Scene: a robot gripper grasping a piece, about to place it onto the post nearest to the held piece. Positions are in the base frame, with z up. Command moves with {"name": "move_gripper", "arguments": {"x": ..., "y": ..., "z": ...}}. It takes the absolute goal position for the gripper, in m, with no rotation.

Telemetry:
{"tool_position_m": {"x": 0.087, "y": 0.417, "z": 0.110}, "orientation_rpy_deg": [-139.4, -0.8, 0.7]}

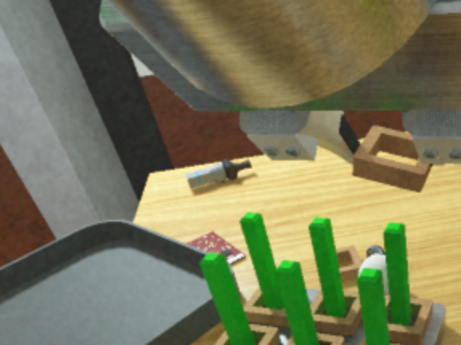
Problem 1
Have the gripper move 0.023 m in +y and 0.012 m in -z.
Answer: {"name": "move_gripper", "arguments": {"x": 0.087, "y": 0.440, "z": 0.098}}
